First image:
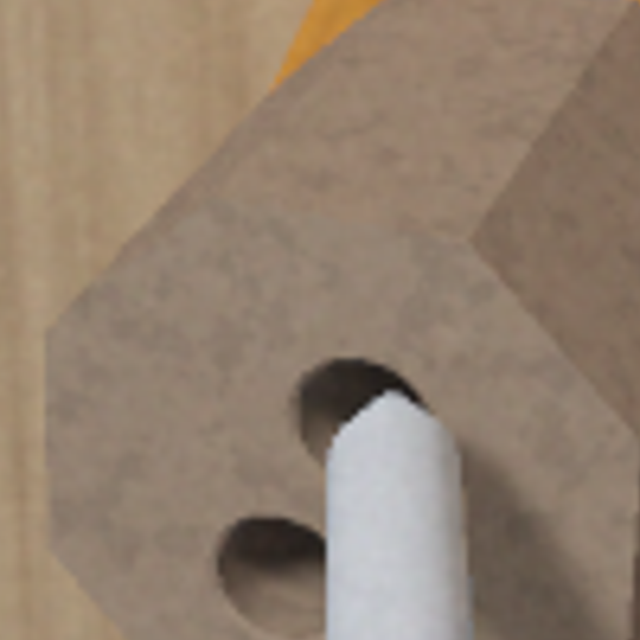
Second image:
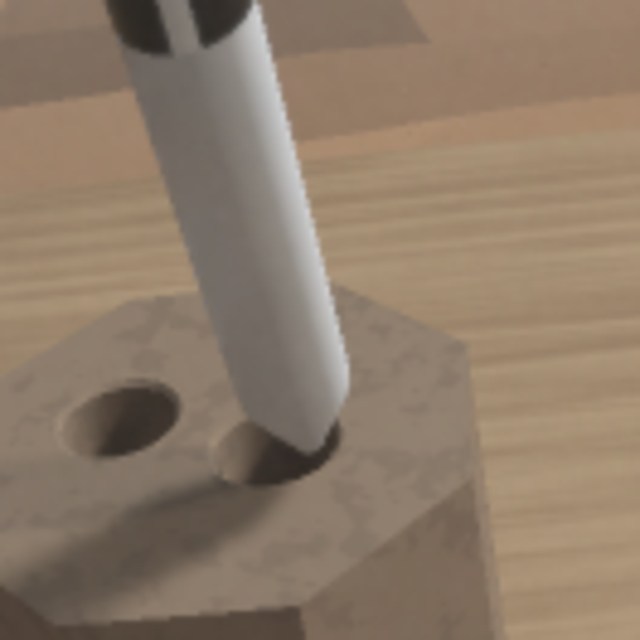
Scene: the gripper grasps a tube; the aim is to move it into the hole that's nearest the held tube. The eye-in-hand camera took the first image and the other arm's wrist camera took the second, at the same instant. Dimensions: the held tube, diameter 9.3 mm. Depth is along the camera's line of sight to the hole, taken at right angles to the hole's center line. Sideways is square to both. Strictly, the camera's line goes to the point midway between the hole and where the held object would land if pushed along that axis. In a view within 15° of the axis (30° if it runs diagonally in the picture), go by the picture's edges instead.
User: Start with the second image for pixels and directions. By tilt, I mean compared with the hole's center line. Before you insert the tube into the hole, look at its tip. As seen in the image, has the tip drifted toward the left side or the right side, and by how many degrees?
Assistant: The right side, 3 degrees
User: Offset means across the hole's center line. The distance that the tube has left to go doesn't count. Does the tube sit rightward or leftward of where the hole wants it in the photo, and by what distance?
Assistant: Rightward, 3.0 mm
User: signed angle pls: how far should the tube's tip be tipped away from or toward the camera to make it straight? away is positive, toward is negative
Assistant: -18°
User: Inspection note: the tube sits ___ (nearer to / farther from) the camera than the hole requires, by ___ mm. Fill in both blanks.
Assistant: Nearer to, 3.5 mm
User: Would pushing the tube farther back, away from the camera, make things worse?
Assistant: No
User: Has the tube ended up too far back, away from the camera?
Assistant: No
